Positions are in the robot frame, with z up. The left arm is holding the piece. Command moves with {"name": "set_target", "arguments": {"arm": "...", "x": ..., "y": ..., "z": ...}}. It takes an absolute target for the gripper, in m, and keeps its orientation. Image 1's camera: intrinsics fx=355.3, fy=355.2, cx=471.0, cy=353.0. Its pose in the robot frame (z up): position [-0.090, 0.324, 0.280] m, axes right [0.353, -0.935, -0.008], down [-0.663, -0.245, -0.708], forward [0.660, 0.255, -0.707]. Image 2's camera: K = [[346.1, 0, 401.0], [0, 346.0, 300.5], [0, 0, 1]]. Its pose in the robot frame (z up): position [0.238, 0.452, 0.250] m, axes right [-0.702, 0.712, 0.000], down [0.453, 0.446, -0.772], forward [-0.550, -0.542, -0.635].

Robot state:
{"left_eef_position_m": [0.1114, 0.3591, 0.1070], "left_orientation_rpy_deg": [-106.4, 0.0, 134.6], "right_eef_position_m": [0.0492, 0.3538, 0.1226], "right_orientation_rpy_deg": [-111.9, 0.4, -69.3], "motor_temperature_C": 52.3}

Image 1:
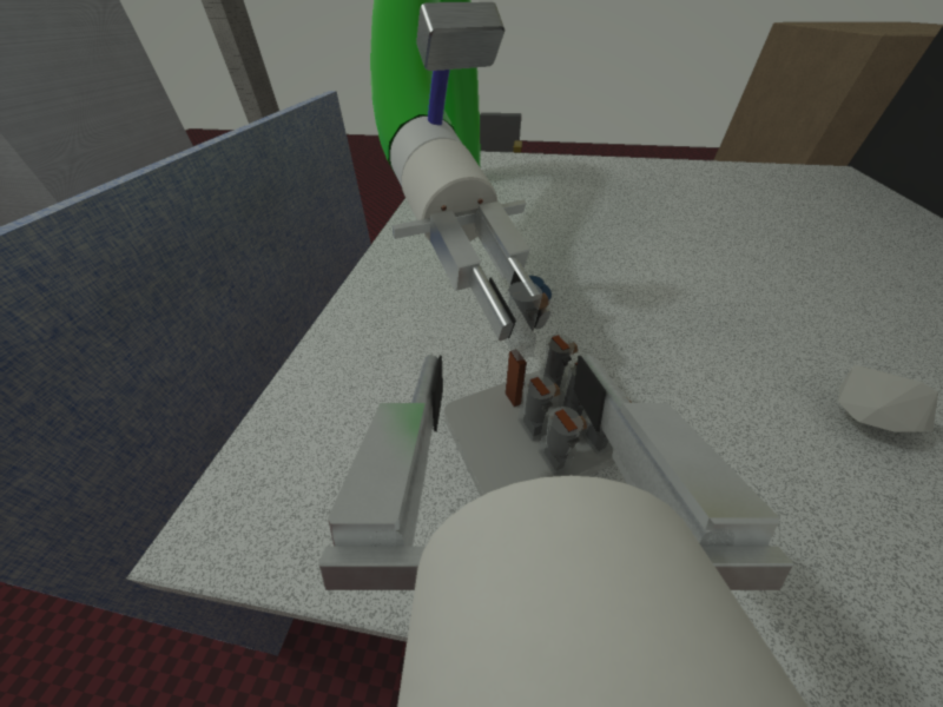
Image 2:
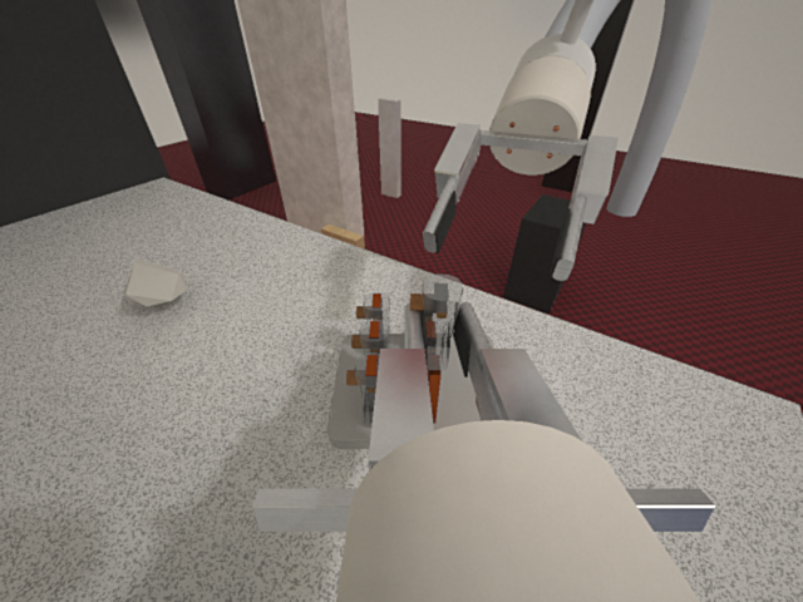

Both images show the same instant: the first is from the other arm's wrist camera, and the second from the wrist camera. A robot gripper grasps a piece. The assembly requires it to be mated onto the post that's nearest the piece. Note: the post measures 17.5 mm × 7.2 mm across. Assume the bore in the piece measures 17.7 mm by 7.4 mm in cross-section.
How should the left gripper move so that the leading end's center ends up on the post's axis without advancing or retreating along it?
{"name": "set_target", "arguments": {"arm": "left", "x": 0.1115, "y": 0.3591, "z": 0.1070}}
